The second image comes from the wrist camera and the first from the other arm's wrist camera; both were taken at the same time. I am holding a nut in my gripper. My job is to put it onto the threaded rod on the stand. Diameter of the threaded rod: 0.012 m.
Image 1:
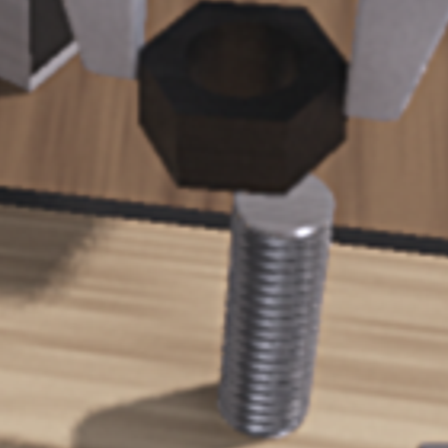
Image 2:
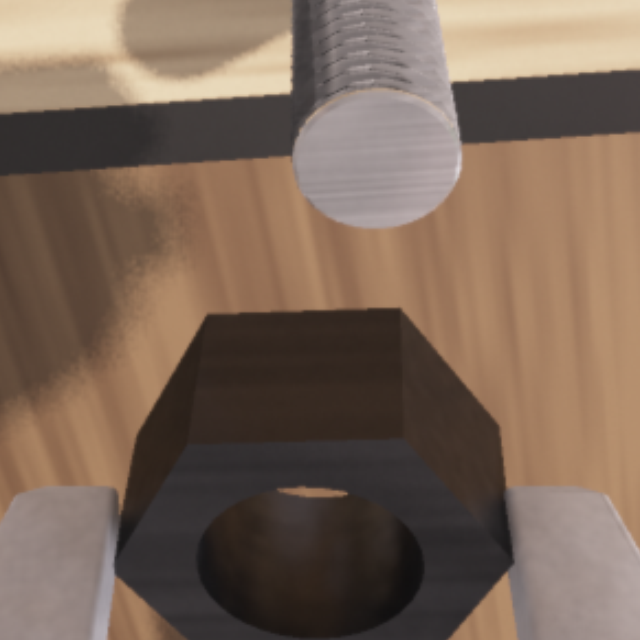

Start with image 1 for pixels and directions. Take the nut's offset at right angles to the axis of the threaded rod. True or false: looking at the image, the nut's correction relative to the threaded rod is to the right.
True
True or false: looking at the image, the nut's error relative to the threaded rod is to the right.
False
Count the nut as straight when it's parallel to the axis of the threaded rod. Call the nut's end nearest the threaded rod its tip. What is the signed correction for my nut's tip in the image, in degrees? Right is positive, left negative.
-2°
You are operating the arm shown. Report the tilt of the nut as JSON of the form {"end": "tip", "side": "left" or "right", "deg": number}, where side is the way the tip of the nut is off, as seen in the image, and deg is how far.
{"end": "tip", "side": "right", "deg": 2}
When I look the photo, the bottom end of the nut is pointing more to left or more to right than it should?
right
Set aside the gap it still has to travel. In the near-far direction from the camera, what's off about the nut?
It's too near the camera.
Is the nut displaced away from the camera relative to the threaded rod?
No
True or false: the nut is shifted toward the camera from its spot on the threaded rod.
True
